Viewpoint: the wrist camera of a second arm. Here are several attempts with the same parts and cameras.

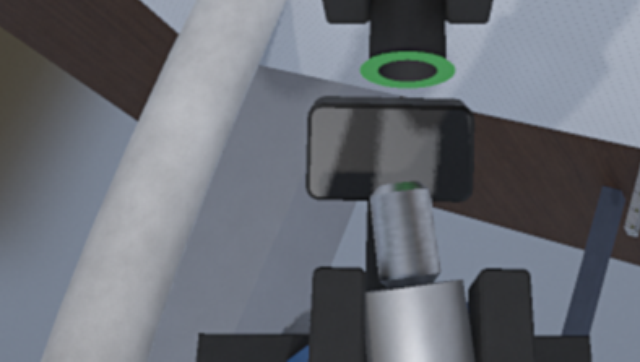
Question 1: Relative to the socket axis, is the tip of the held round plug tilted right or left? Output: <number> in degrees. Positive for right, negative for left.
-8

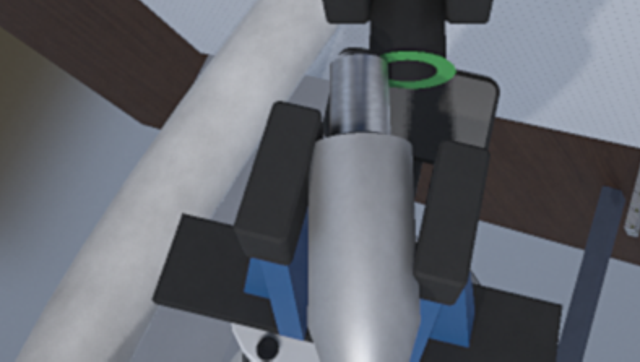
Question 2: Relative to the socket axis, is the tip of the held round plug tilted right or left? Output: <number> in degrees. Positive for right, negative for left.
-3

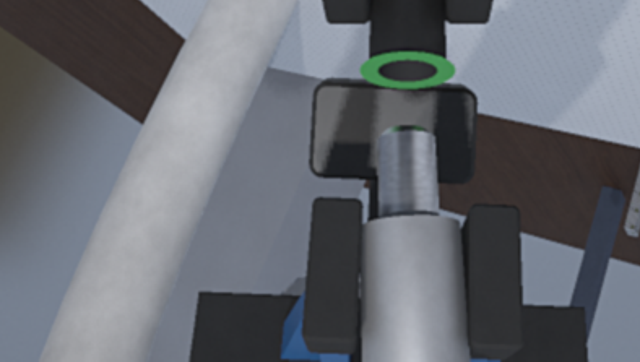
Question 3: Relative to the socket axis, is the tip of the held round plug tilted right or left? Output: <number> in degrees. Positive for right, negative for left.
-3

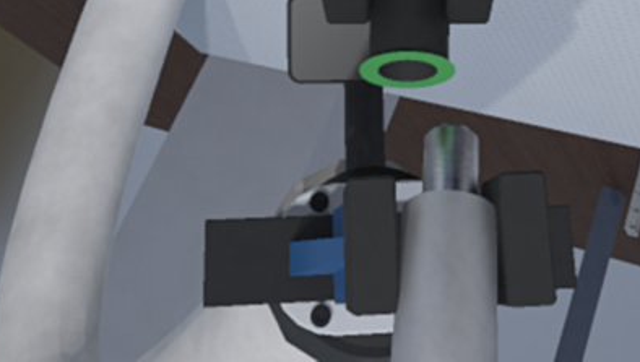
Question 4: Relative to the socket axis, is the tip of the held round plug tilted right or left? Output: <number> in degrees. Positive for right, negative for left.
3

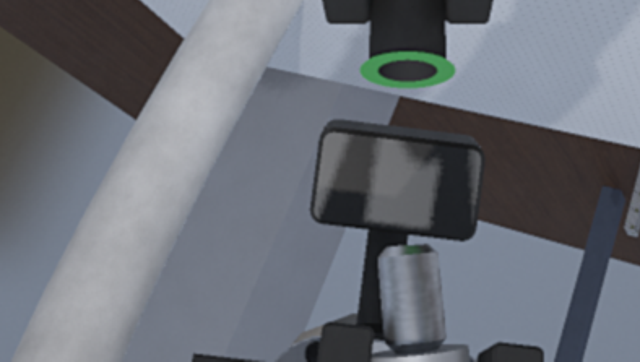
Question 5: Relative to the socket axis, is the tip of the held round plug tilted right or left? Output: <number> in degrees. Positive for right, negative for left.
-5

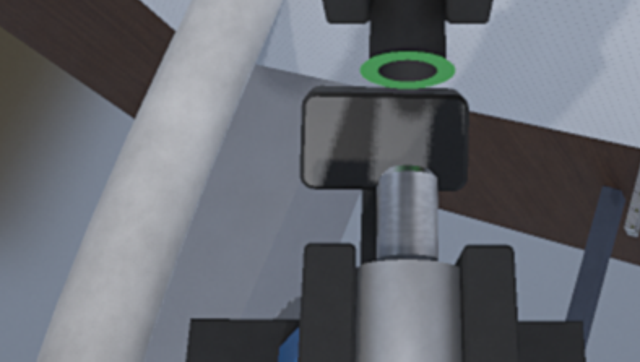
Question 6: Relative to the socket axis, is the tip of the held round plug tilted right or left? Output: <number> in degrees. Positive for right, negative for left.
0

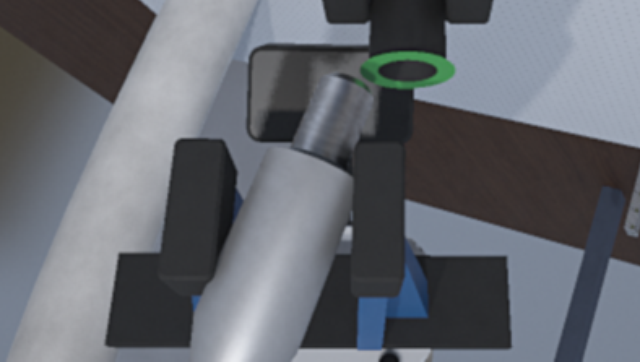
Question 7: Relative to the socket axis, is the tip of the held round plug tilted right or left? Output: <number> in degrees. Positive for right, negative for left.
20

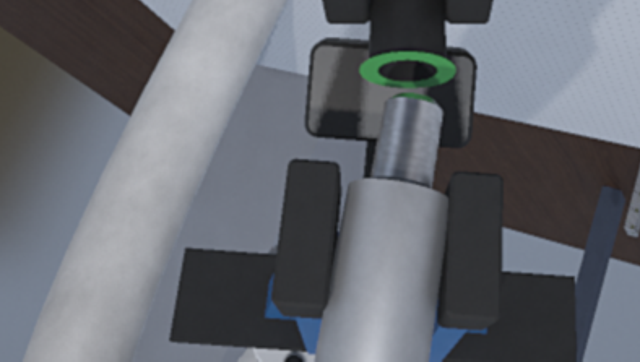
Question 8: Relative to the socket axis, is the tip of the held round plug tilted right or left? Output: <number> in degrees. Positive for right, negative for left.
9
